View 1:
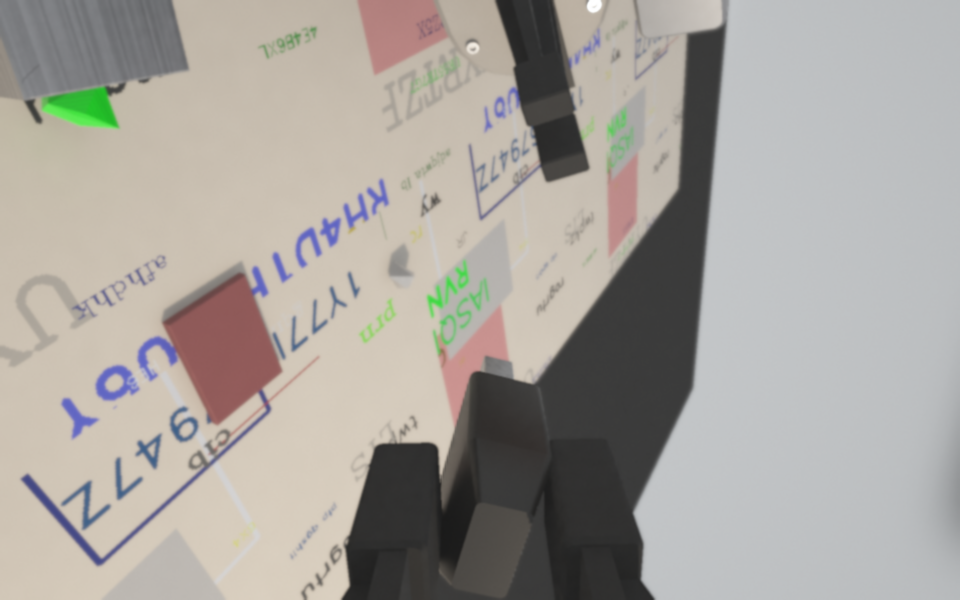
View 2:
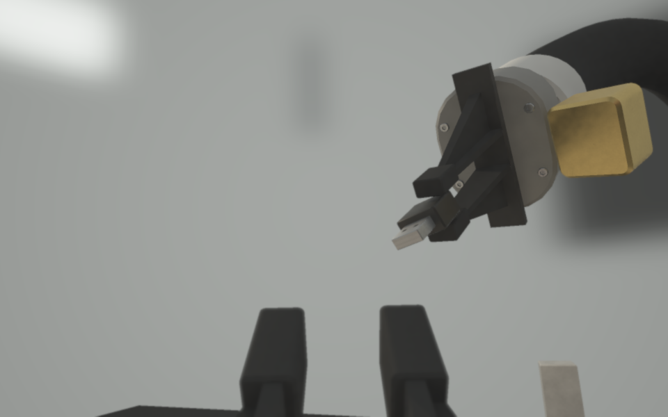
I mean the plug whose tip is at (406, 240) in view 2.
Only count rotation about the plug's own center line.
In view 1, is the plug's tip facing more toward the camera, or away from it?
Away

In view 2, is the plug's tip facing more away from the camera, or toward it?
Toward

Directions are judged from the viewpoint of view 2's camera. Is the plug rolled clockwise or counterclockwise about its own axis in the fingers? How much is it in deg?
16 degrees counterclockwise

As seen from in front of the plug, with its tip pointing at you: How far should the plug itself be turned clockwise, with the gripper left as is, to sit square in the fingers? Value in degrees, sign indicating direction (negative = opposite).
16

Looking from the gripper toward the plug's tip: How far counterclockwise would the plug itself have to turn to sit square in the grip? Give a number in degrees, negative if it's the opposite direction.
16

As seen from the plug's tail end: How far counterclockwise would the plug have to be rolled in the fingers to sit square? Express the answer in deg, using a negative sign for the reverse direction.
16
